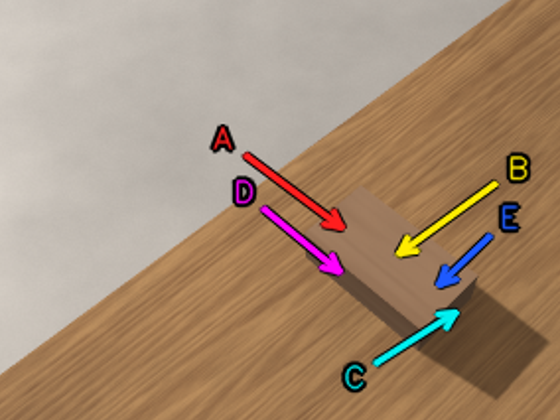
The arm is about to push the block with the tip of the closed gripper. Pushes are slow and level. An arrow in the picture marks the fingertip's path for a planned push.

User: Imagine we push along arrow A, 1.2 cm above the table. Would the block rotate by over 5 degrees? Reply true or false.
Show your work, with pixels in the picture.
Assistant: The push goes from [246, 155] to [341, 227].
In the picture, it goes mostly right.
The center of mass is at [388, 266]. Projected to the push's height, it's at [389, 260].
The push's line passes through the center of mass.
Pushing right, through the center of mass, slides it with almost no turn.
Answer: false
